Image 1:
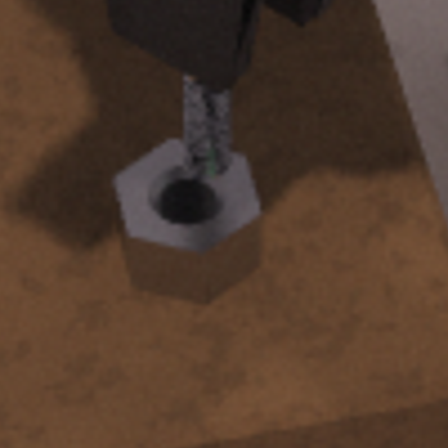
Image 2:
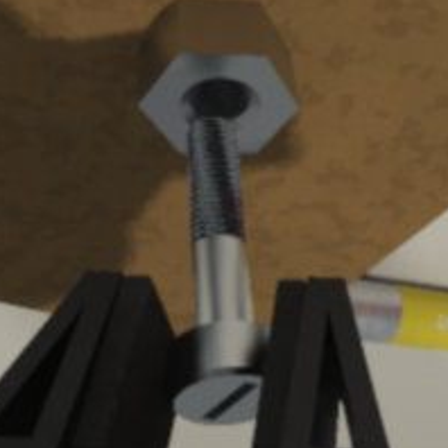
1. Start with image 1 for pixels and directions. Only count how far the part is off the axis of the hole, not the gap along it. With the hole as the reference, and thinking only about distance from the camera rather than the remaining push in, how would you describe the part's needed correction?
Further from the camera
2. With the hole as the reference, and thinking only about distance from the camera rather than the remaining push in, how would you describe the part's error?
Closer to the camera than the target
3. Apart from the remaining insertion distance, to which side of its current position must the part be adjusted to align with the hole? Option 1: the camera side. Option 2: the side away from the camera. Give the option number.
2
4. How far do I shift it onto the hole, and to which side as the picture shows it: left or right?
2 mm to the left
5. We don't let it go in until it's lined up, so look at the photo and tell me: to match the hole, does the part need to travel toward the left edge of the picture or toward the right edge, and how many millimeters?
Toward the left edge, 2 mm
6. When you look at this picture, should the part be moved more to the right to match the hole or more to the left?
left
